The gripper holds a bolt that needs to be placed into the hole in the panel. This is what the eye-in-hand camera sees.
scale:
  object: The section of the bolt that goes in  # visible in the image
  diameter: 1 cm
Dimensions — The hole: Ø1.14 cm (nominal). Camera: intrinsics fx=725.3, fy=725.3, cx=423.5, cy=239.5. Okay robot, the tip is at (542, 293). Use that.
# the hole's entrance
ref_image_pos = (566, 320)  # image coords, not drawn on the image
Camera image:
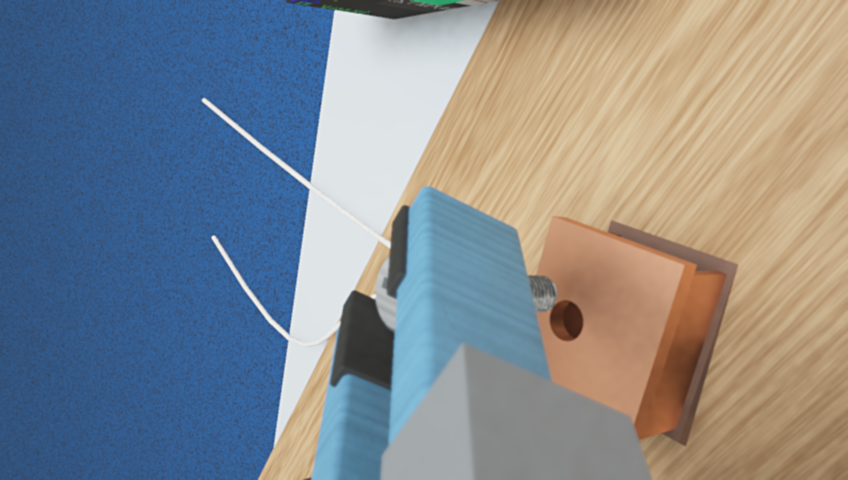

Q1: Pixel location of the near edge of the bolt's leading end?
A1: (557, 292)
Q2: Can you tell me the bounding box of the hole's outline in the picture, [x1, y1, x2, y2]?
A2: [549, 300, 583, 341]
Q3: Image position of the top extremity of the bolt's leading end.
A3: (541, 276)
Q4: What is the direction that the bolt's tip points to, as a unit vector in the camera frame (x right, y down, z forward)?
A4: [0.69, 0.06, 0.72]
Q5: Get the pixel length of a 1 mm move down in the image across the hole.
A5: 3.7
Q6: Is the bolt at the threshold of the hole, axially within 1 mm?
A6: no
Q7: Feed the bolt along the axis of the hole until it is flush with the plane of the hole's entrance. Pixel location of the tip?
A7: (565, 292)
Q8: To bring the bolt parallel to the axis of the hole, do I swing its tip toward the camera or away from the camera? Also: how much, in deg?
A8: 3° toward
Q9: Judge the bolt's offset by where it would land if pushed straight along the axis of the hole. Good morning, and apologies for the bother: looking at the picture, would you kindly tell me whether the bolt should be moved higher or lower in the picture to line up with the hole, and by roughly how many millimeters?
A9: Lower, by 7.7 mm
